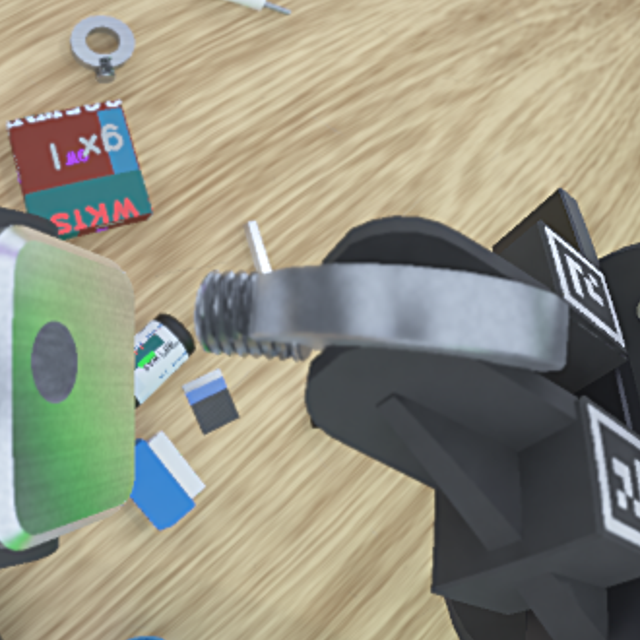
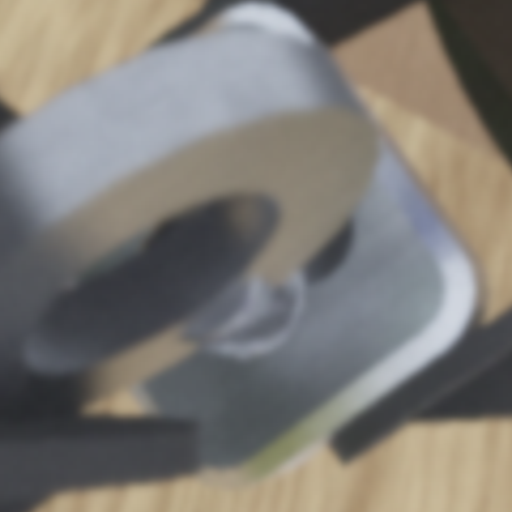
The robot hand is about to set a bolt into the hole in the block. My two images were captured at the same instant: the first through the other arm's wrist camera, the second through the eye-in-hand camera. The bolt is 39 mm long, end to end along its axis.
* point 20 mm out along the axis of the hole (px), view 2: x=234, y=213
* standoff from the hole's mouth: 19.3 mm
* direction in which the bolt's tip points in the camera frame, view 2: [0.10, 0.11, 0.99]
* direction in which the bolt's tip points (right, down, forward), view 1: [-0.92, -0.10, 0.38]
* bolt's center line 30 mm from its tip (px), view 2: x=80, y=225
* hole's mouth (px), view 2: x=300, y=230
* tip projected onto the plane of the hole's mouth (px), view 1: x=69, y=319
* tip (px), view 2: x=246, y=294

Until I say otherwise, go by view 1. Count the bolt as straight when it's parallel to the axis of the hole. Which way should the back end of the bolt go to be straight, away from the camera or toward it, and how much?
Away from the camera, 3.2 degrees.
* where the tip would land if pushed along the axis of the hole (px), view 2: x=308, y=298
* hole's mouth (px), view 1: x=55, y=362
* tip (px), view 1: x=210, y=311

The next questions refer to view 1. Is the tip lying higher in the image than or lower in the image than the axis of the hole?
higher

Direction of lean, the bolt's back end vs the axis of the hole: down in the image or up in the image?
down

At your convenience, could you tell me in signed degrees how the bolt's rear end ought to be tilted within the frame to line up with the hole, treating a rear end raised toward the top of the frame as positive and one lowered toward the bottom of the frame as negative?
+5.6°

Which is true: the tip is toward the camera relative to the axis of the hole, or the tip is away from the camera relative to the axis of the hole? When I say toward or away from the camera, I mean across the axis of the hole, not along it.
away

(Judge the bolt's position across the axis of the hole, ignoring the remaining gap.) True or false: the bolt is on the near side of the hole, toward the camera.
False
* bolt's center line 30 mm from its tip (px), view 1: x=478, y=332
